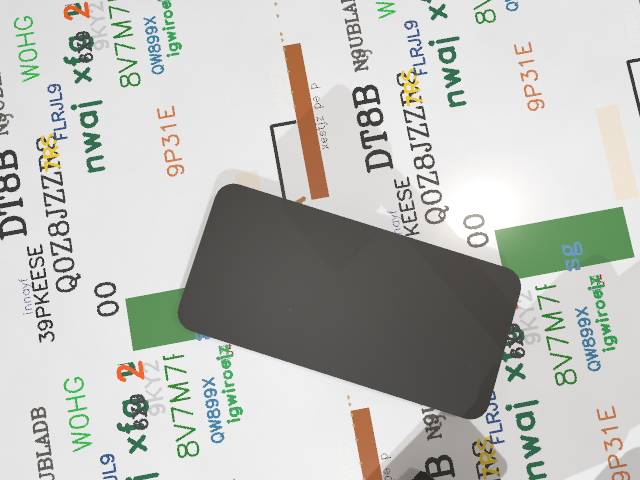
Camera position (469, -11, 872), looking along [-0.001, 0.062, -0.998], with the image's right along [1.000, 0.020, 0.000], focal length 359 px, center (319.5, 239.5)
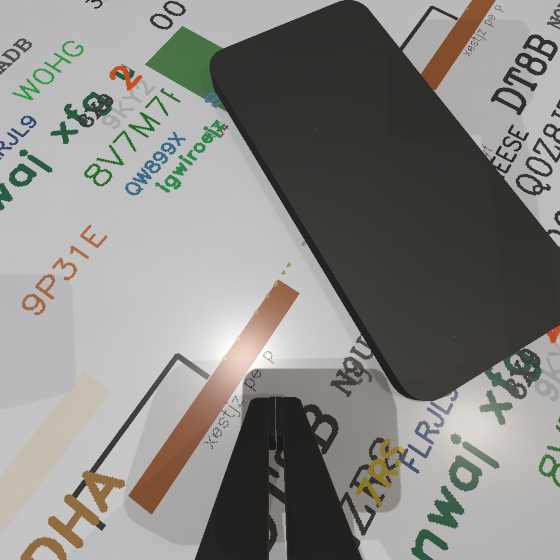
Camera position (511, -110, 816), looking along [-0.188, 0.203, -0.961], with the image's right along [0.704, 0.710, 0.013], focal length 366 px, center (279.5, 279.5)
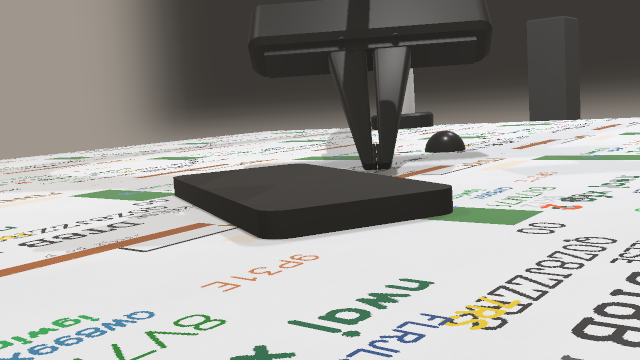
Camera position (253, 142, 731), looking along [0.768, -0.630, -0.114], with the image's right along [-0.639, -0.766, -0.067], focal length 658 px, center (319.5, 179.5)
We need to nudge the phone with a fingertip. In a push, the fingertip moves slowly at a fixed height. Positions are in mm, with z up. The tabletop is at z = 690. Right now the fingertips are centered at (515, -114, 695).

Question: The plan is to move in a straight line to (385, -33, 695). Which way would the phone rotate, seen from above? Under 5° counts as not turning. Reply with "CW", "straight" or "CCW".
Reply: straight

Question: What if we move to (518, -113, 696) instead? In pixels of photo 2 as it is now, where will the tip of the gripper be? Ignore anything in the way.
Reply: (285, 409)
